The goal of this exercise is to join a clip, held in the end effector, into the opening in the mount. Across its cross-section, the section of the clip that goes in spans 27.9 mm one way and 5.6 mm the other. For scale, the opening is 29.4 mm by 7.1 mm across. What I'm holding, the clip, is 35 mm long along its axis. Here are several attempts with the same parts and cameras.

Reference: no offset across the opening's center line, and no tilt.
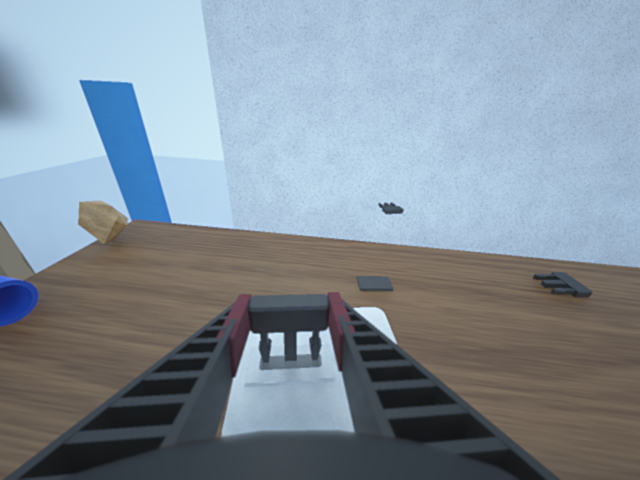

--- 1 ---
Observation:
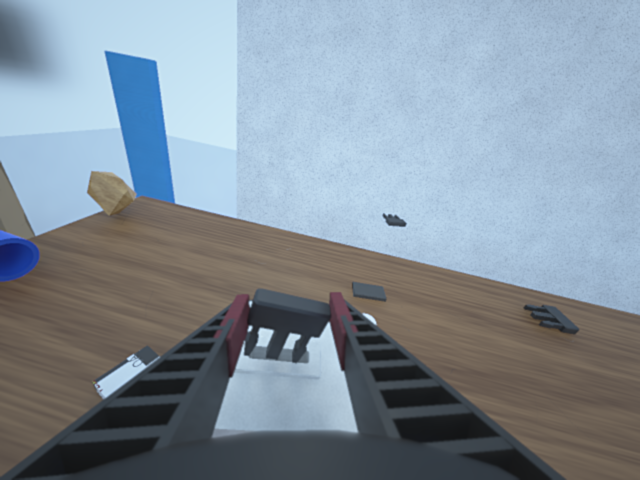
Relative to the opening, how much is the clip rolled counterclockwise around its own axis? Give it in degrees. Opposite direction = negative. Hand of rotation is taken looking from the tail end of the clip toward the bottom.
+4
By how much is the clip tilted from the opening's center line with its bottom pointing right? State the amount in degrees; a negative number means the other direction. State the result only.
-11
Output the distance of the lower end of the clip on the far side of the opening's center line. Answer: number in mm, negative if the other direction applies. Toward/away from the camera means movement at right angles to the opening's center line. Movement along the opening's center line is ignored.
-3.7
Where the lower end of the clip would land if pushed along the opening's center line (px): [270, 360]
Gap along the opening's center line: 5.2 mm

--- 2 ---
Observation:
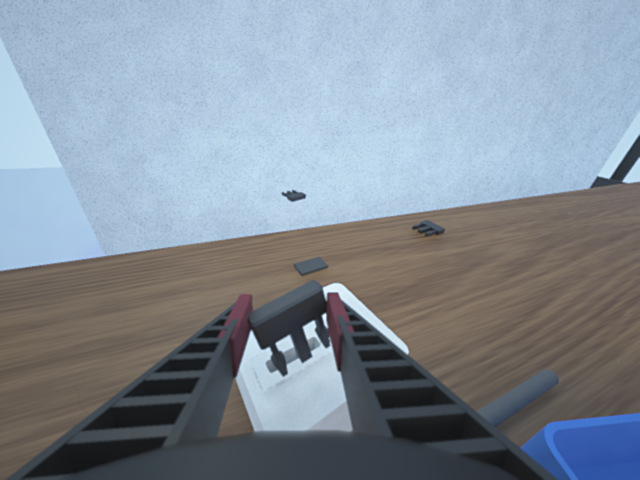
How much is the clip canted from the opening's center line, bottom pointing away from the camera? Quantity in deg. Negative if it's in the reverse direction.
-4
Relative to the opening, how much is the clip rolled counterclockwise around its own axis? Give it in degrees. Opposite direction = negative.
-3
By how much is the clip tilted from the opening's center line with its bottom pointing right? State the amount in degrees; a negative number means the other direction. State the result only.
+15
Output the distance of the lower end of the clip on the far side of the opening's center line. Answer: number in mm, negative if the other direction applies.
-8.4
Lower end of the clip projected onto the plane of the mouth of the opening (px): [304, 369]
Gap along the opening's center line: 10.0 mm

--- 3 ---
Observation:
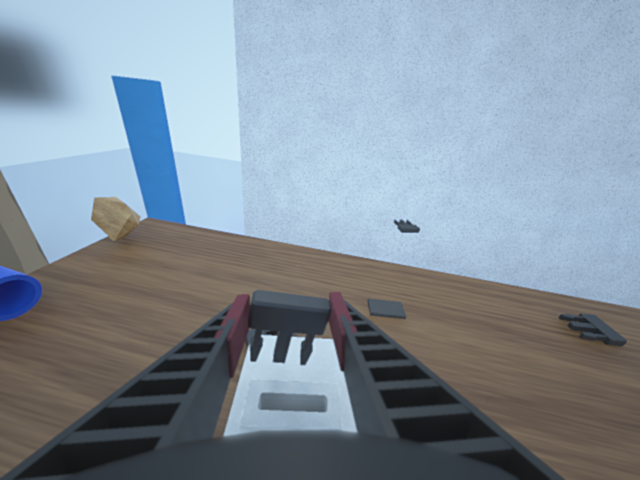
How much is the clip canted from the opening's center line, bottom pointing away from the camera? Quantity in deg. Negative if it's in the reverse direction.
-2
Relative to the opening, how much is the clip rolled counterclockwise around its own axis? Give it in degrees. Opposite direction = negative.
+4
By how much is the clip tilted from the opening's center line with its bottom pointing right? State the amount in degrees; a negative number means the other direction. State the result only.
-8
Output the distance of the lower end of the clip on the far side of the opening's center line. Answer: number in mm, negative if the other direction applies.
+14.4
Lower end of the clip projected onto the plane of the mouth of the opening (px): [278, 370]
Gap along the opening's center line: 8.9 mm

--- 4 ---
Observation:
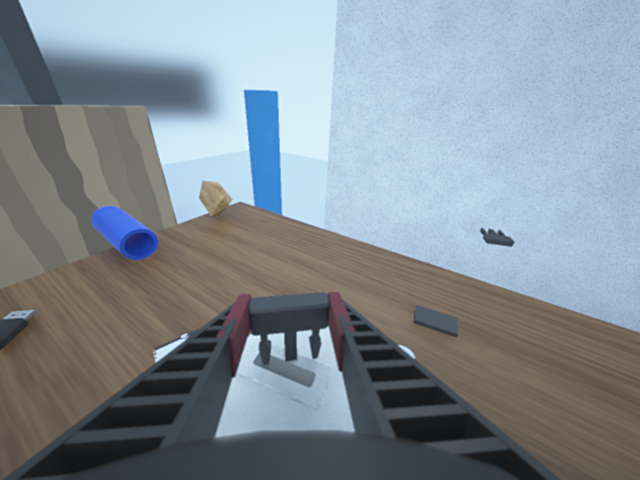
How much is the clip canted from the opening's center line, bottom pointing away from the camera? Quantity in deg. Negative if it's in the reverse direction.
0
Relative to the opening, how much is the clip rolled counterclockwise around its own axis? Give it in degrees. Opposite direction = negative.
+30
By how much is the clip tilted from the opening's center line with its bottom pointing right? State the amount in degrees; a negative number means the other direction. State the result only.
0
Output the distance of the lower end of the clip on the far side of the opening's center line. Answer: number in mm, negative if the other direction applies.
+4.9
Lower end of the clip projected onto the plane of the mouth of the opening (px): [290, 357]
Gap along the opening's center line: 1.2 mm

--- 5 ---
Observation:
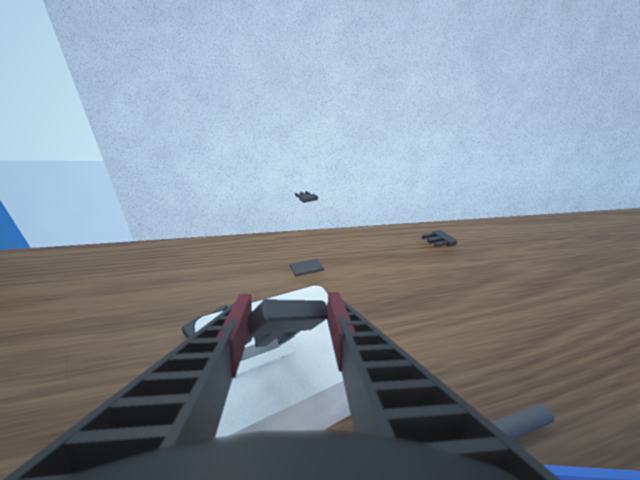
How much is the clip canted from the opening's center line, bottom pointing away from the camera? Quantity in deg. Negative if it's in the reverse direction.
+21
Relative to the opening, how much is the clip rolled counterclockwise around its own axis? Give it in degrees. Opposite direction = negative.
-1
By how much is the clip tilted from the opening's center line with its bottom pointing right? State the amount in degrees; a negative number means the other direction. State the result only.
-28
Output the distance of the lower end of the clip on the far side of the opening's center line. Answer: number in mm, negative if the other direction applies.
-4.7
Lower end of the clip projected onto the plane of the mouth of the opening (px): [260, 357]
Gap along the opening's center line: 12.5 mm

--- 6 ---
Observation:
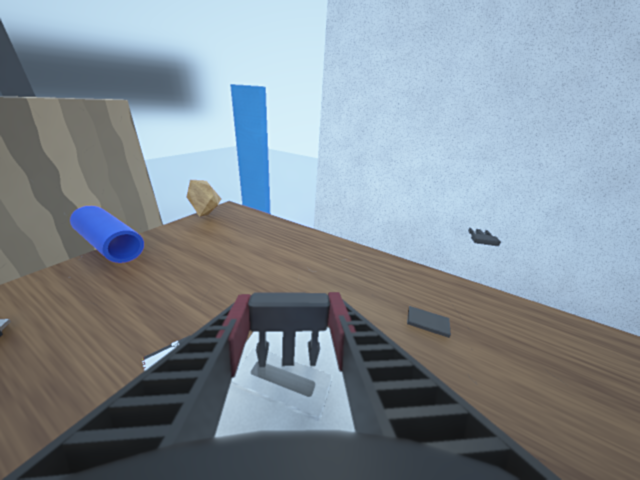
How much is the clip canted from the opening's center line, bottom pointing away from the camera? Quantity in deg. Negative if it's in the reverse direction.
-8
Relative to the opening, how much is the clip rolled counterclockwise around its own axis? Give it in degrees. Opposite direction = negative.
+23
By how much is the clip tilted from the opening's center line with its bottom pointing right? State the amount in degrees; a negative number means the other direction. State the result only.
-2
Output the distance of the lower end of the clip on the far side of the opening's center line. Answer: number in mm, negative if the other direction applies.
+5.4
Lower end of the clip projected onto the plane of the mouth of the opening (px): [288, 365]
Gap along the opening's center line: 3.2 mm

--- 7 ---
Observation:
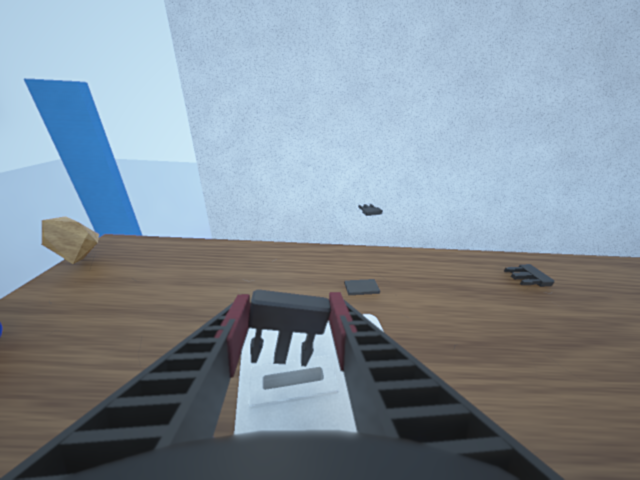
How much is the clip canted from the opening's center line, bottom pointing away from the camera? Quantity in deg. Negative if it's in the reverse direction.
-4
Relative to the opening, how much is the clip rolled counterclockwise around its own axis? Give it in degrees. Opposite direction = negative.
-6
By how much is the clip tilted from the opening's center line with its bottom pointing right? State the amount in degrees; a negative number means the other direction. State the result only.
-11
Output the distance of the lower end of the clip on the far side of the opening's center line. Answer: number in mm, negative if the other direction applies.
+1.4
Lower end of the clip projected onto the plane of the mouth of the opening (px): [280, 376]
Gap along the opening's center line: 13.2 mm
